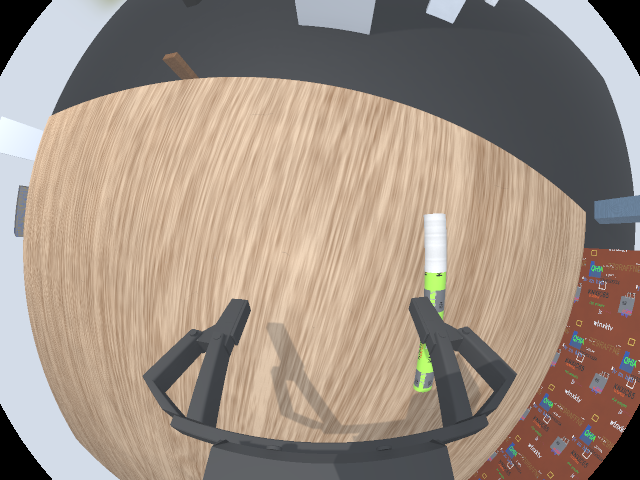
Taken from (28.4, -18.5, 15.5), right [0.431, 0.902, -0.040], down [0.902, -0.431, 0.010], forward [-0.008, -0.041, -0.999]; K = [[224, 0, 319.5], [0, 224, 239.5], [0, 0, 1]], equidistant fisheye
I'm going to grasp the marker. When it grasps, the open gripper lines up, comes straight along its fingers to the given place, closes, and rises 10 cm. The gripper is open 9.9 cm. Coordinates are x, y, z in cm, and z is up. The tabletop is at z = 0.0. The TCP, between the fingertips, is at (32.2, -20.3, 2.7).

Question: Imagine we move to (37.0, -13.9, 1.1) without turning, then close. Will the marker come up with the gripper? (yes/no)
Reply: yes

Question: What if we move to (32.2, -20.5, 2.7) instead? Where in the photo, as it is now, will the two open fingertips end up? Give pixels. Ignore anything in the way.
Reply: (247, 306) and (406, 305)

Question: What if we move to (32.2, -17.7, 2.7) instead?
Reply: (285, 289) and (443, 284)
